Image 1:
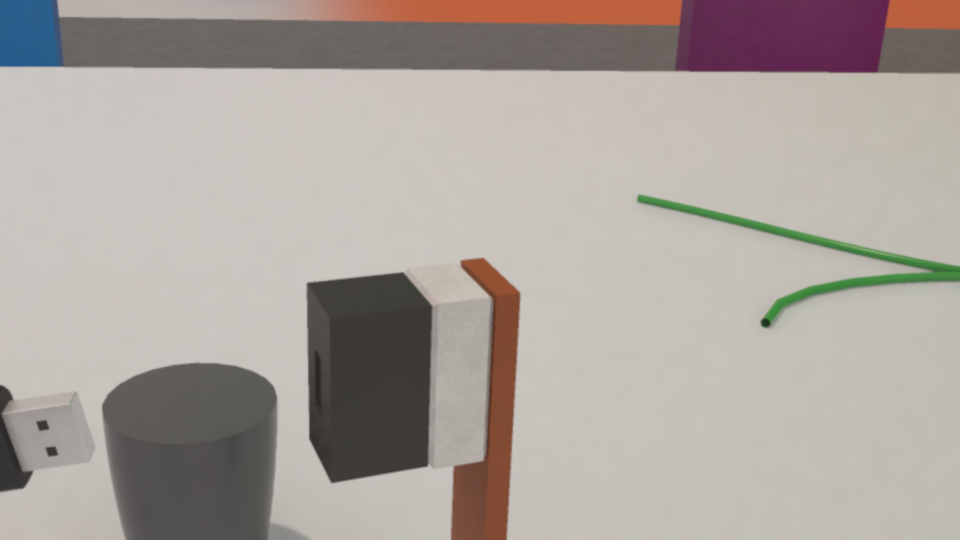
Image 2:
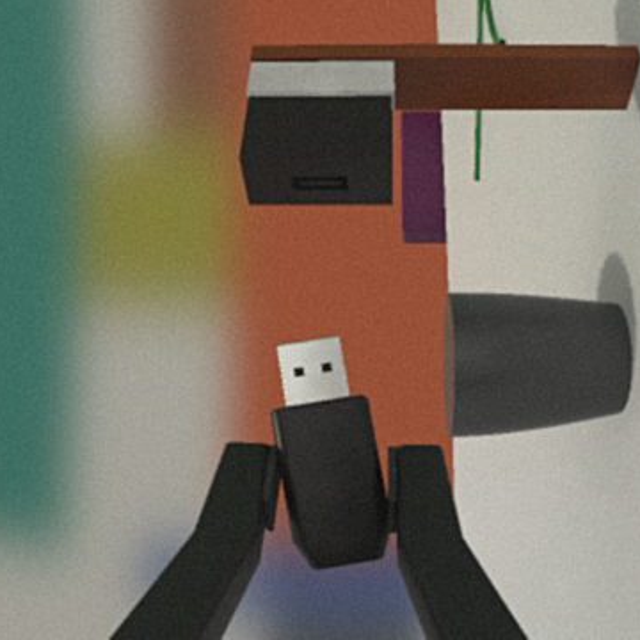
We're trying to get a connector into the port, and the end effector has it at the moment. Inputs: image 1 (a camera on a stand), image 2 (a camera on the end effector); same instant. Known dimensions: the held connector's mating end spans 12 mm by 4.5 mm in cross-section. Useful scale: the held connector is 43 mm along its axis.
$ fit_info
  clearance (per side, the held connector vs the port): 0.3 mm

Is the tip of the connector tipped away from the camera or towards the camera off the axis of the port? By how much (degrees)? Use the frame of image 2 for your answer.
Towards, 18 deg

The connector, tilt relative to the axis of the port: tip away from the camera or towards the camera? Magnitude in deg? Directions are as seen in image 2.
Towards, 18 deg

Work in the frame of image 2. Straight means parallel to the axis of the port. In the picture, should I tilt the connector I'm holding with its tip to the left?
No

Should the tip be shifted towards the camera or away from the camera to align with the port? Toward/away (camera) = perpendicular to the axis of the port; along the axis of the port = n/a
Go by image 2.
Away
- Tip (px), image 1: [83, 426]
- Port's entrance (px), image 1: [318, 383]
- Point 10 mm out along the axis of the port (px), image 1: [265, 391]
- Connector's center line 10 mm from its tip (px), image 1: [26, 435]
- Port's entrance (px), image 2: [320, 183]
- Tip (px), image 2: [308, 342]
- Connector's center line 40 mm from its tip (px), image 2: [345, 547]
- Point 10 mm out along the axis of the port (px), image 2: [317, 219]
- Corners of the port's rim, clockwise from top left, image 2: [291, 176], [347, 176], [348, 190], [293, 190]
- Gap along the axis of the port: 42 mm
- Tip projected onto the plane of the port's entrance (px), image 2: [318, 173]
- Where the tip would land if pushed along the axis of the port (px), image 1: [323, 392]
